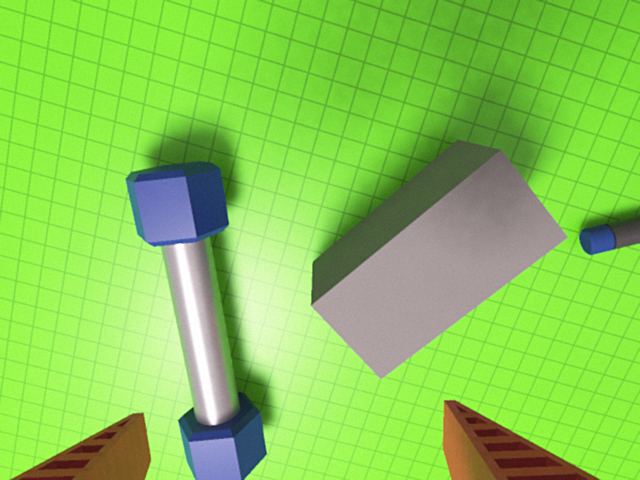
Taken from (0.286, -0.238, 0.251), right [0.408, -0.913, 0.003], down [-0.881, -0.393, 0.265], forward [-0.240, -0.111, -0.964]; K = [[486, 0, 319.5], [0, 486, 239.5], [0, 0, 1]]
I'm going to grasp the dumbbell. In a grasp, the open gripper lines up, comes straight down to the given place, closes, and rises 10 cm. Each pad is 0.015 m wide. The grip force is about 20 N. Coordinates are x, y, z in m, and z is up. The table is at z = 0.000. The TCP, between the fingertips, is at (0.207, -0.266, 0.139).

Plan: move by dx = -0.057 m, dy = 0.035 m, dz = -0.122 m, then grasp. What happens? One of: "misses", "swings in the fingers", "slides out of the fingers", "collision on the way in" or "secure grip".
secure grip

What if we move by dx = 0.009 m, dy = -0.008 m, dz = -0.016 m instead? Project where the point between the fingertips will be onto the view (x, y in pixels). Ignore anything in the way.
(335, 379)
